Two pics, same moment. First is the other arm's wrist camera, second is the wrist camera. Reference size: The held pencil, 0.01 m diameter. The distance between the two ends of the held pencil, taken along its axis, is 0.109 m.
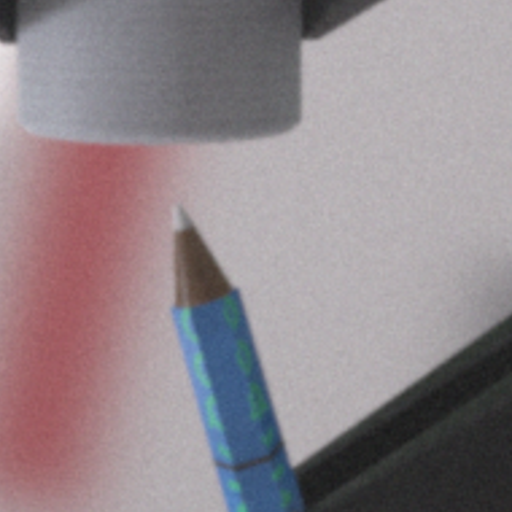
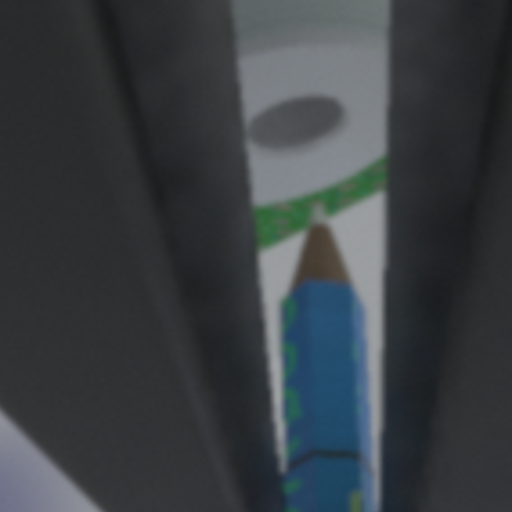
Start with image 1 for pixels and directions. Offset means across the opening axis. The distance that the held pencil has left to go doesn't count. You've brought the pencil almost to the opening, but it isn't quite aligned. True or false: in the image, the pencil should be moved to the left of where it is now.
True
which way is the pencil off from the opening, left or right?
right
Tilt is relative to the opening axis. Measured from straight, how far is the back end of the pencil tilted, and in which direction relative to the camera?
6°, toward the camera
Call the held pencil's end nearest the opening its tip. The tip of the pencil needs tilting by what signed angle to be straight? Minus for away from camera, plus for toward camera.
+6°
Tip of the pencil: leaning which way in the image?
Left
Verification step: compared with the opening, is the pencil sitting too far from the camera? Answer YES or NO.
YES
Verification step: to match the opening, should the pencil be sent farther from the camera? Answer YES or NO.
NO
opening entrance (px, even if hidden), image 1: x=158, y=122
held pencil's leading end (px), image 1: x=177, y=204
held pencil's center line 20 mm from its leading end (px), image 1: x=218, y=346
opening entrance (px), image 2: x=296, y=127
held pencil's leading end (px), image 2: x=318, y=207
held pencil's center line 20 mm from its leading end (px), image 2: x=324, y=356
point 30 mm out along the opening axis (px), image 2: x=354, y=362
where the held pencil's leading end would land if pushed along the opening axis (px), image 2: x=295, y=116
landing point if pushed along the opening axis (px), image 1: x=177, y=121
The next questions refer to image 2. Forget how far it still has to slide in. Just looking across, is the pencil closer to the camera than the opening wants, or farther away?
closer
